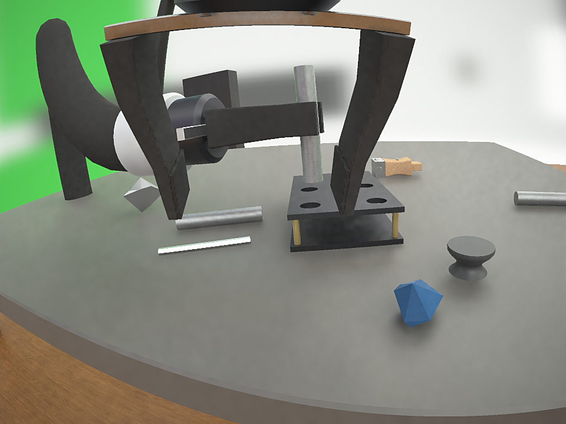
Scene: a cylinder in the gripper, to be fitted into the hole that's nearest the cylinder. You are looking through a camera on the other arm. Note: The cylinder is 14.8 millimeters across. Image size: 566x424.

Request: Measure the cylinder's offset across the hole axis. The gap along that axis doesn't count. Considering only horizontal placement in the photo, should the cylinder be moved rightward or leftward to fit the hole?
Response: It should be moved leftward.
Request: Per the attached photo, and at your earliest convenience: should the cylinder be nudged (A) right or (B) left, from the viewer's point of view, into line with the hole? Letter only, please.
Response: B
